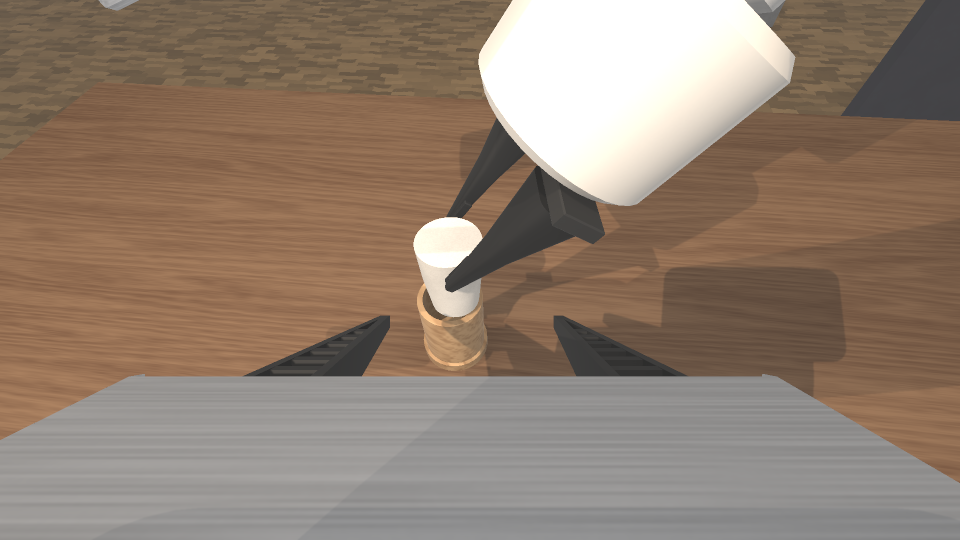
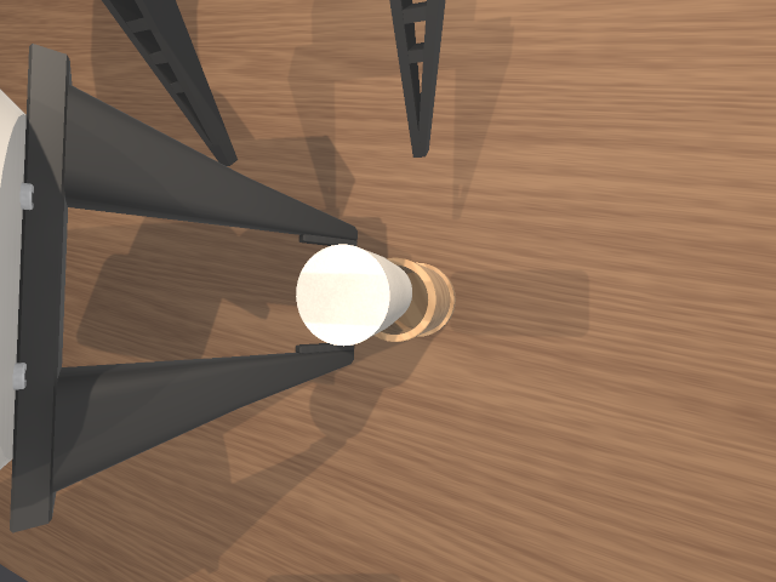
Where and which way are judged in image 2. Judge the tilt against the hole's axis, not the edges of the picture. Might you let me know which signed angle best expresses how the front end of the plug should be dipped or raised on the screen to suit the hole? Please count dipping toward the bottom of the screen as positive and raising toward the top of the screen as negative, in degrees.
+2°
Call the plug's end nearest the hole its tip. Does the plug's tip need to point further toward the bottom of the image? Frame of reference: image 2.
Yes
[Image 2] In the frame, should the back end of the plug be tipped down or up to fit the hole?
up
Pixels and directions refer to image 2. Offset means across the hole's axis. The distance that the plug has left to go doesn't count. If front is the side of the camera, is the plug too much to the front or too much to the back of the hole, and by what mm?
Too much to the back, 4 mm.
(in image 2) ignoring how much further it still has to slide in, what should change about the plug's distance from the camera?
make it closer
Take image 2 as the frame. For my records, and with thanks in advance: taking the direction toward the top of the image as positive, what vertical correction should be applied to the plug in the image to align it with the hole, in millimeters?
-3 mm
